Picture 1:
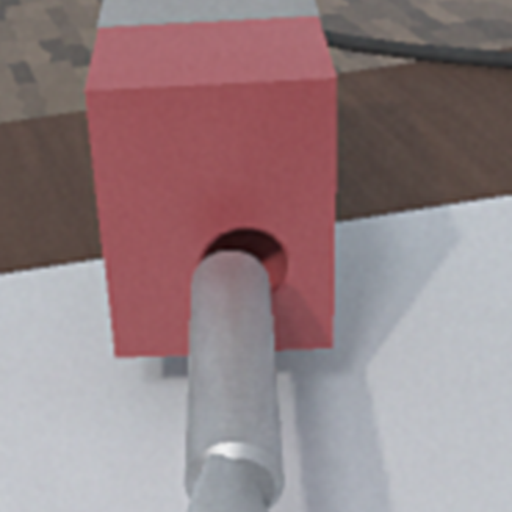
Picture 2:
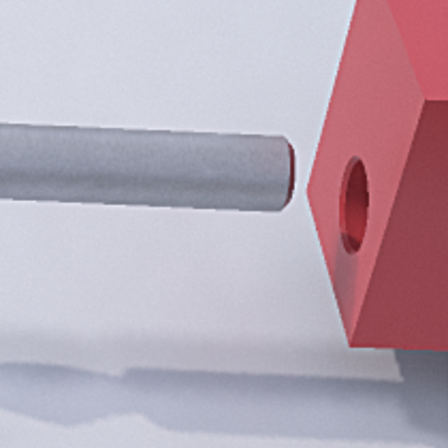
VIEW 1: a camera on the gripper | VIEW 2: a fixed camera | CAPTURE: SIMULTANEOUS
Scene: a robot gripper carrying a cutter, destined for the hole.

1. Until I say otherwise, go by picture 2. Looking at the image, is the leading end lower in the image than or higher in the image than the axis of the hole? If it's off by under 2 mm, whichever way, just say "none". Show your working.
Leading end at (288, 174), hole at (353, 205)
Gap along the axis ≈ 10.1 mm
Pushed straight in, it lands at (355, 176)
Its miss has a component of 28.9 px up in the image
Scale that way ≈ 6.65 px/mm
Offset = 28.9 / 6.65 = 4.3 mm
Final answer: Higher

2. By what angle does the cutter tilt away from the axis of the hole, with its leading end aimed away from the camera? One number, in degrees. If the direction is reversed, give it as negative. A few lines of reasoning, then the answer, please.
If it were straight, the cutter would be seen about 76° from end-on
It's seen about 76° from end-on
Its back end leans 76 - 76 = 0°
Final answer: 0
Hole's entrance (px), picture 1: (245, 268)
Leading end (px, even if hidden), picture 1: (230, 281)
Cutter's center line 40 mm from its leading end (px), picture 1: (233, 449)
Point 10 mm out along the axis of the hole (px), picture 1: (247, 301)
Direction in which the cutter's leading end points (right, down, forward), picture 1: [0.01, -0.53, 0.85]
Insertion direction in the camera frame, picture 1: [-0.01, -0.53, 0.85]
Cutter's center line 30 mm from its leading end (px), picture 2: (87, 165)
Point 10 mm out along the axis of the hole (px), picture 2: (286, 203)
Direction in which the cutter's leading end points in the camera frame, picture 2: [1.00, 0.05, -0.04]
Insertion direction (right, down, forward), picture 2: [1.00, 0.03, -0.03]
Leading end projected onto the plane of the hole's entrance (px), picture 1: (228, 249)

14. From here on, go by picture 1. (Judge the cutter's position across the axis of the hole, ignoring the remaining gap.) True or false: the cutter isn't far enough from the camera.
True
